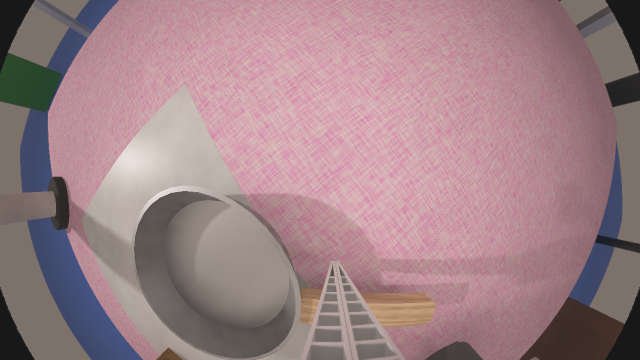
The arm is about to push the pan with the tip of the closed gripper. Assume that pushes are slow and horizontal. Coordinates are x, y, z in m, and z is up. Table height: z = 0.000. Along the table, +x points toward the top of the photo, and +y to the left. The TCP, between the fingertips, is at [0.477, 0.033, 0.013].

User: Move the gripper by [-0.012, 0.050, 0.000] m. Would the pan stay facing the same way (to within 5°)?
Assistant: Yes.
